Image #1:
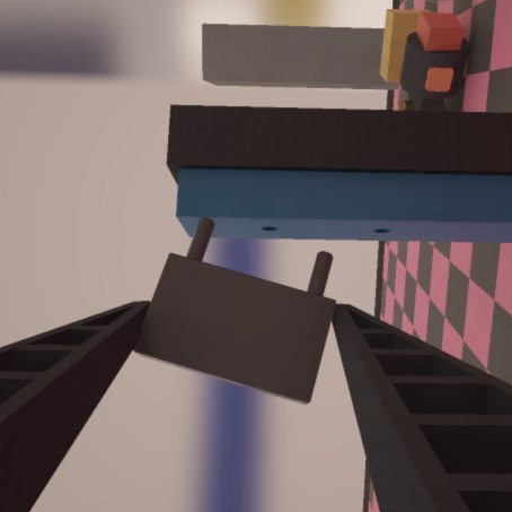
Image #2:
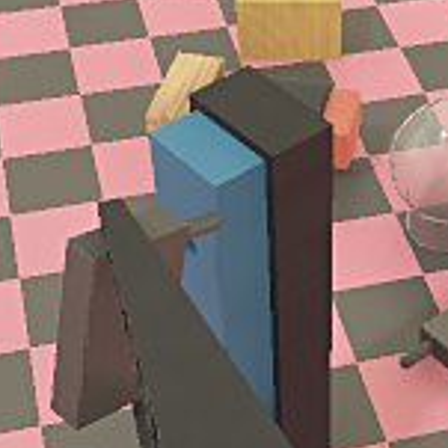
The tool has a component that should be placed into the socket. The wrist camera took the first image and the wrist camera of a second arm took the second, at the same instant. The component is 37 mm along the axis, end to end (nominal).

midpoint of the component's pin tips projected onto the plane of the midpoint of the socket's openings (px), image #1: (267, 217)
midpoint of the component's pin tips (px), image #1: (266, 236)
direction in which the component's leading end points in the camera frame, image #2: [0.63, -0.32, 0.70]

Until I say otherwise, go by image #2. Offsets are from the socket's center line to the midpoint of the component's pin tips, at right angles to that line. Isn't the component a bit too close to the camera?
Yes

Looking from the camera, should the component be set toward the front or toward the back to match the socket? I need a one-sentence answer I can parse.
It should be set toward the back.
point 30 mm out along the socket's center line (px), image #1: (326, 337)
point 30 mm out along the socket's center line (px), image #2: (88, 357)
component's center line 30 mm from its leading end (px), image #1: (231, 349)

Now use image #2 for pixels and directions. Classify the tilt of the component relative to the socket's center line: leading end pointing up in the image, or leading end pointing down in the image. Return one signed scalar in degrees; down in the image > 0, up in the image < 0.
5
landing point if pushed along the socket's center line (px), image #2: (223, 271)
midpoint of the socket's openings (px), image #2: (196, 295)
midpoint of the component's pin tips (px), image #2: (204, 281)

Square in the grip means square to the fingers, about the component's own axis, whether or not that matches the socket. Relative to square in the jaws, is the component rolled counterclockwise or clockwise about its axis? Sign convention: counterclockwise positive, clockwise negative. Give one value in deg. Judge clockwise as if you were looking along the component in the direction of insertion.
-1
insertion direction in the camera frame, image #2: [0.74, -0.47, 0.48]

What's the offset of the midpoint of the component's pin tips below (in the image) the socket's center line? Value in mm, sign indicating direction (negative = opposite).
-2

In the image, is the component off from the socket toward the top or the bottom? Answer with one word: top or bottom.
top
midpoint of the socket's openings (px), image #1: (326, 229)
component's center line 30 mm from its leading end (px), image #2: (98, 327)
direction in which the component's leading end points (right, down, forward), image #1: [0.27, -0.90, 0.34]

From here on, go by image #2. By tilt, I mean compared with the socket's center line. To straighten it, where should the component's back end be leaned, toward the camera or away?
It should be leaned away from the camera.

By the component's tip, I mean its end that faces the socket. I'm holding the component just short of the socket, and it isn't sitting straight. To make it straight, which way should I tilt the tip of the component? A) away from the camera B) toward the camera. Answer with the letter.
B

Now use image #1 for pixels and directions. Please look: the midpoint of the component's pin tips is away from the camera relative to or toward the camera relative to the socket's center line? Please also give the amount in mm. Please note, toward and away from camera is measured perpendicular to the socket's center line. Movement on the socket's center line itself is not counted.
toward, 12 mm

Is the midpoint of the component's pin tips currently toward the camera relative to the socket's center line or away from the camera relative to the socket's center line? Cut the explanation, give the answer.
toward

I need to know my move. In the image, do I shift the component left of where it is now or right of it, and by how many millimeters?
Right of it, 16 mm

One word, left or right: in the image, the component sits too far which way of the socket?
left
